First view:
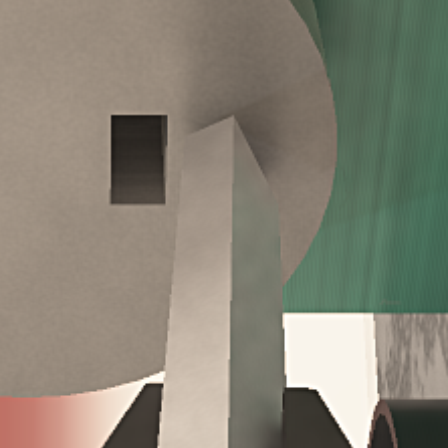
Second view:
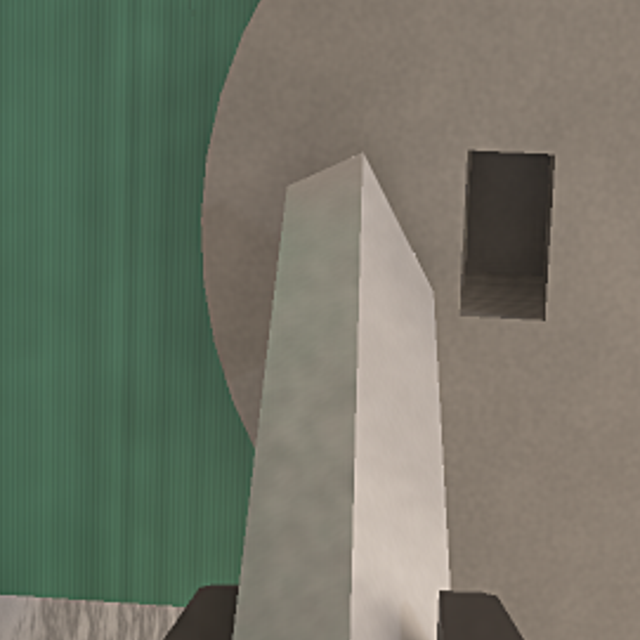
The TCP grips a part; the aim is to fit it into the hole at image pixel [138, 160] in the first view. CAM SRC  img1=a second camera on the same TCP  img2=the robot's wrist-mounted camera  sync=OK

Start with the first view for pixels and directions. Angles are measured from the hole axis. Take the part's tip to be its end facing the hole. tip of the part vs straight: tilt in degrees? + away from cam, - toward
+12°
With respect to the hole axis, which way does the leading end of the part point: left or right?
Right
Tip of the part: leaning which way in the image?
Right
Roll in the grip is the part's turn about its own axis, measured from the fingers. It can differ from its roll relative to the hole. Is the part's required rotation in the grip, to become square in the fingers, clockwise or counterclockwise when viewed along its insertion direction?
Clockwise
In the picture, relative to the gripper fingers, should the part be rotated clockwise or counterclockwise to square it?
It should be rotated clockwise.
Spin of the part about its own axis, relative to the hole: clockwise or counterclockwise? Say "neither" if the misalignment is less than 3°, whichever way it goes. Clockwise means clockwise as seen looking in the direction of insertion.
Counterclockwise
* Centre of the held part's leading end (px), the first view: (232, 171)
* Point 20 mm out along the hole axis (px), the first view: (140, 246)
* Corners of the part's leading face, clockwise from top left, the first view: (184, 136), (233, 115), (278, 205), (230, 225)
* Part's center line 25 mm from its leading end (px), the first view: (230, 247)
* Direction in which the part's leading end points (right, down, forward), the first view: [0.03, -0.39, 0.92]
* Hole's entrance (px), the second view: (506, 236)
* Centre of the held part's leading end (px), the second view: (361, 239)
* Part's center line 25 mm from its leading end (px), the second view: (358, 359)
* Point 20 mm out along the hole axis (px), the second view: (504, 278)
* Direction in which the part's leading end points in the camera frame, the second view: [0.02, -0.43, 0.90]
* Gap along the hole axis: 0.3 cm
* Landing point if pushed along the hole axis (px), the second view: (363, 233)
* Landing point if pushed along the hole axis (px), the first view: (230, 158)
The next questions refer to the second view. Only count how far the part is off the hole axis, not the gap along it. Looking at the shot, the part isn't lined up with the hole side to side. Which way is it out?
Left
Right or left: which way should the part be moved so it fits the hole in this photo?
right
